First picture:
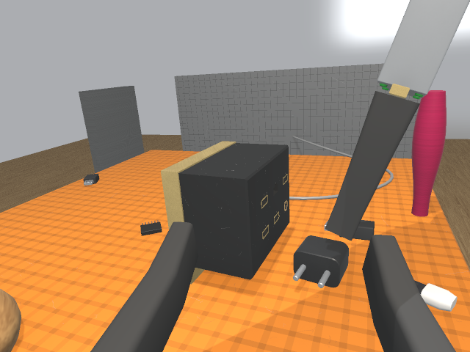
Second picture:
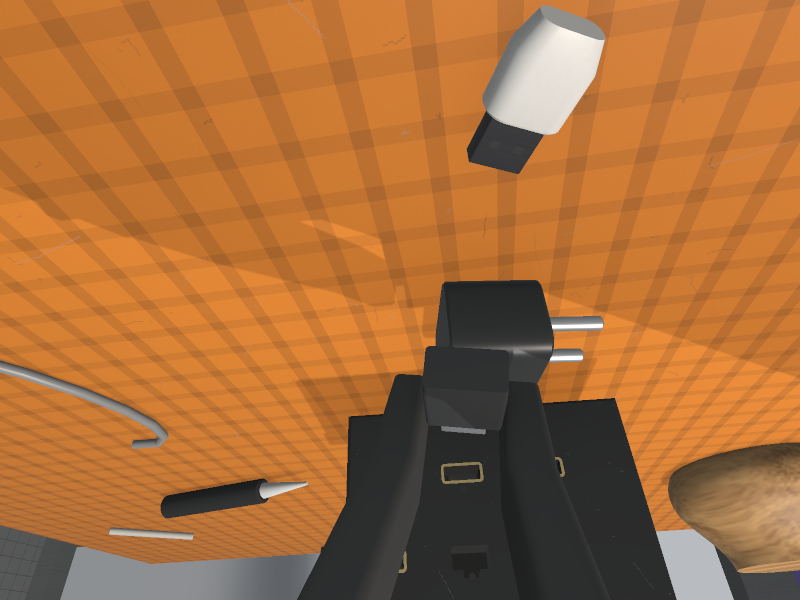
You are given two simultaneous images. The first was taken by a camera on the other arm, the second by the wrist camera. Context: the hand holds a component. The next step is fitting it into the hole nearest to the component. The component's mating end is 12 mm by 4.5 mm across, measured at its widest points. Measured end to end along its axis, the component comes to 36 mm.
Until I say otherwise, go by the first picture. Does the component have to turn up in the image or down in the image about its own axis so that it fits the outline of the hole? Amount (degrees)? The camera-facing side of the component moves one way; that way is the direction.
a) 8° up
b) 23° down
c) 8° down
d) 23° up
c

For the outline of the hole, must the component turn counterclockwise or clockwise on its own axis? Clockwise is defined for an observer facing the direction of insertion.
counterclockwise

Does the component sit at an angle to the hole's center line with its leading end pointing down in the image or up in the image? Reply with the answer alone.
down
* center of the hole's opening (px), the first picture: [276, 217]
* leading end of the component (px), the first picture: [325, 225]
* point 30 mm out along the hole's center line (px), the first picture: [311, 222]
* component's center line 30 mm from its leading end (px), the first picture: [365, 229]
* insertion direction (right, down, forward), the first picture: [-0.90, -0.08, 0.42]
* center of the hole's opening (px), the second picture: [461, 472]
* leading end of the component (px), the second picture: [463, 425]
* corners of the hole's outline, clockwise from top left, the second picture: [443, 466], [479, 464], [480, 478], [444, 481]
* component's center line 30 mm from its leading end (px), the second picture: [465, 379]
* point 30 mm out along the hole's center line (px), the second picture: [462, 442]
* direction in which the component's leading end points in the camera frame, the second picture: [0.09, 0.55, 0.83]
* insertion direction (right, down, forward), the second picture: [0.10, 0.58, 0.81]
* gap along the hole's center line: 41.7 mm
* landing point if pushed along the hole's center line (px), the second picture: [462, 470]
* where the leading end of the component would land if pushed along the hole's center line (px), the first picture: [276, 218]
